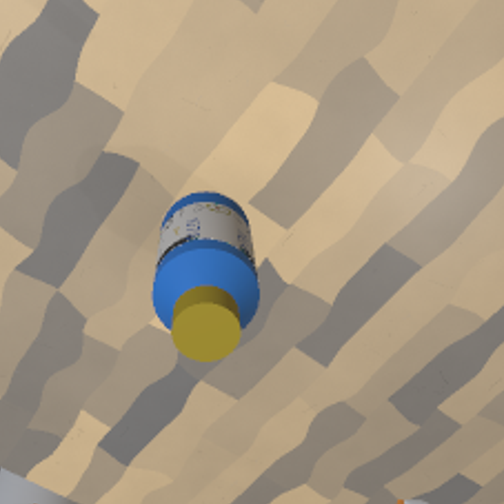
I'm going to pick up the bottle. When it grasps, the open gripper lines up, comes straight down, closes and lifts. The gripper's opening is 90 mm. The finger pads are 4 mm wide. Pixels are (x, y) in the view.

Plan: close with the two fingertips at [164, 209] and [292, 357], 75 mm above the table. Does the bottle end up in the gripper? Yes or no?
No
